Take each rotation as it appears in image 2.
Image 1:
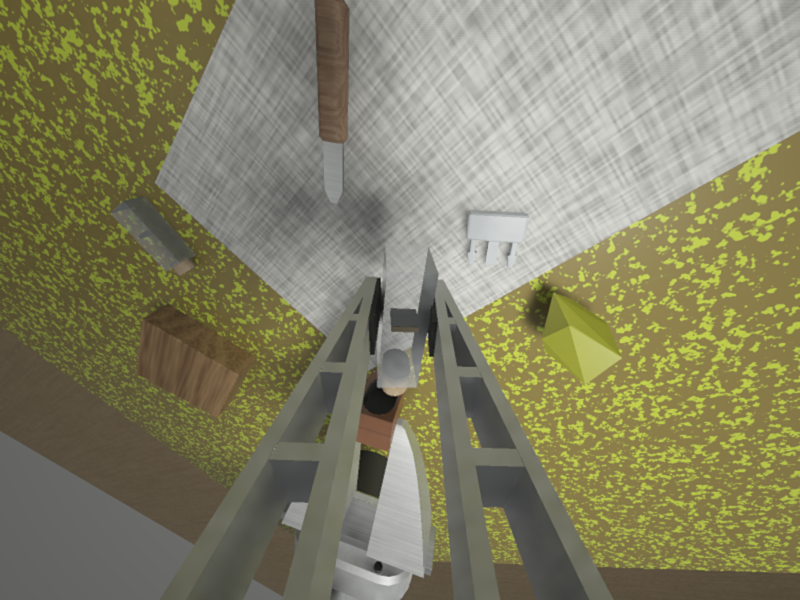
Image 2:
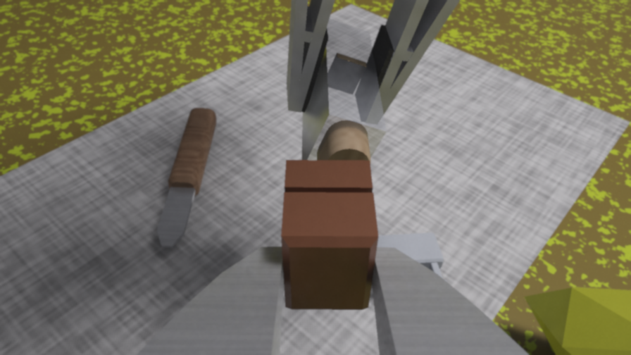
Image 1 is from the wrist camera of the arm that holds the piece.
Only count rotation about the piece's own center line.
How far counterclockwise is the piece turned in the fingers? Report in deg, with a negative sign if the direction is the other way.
-6.0
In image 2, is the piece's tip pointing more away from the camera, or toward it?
Toward
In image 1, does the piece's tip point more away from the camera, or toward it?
Away
